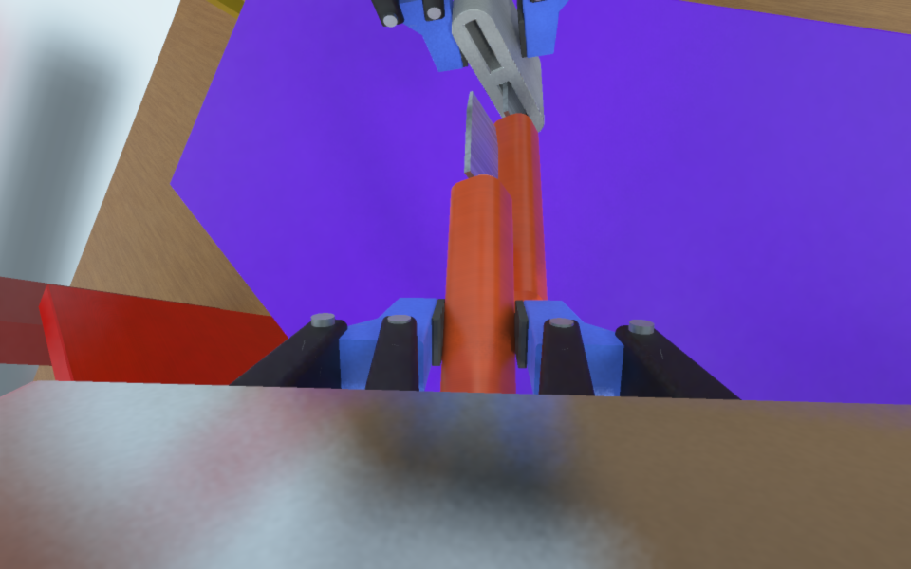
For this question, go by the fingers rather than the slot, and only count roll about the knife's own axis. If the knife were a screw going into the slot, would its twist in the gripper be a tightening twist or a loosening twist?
It would be a loosening twist of 26.9 degrees.
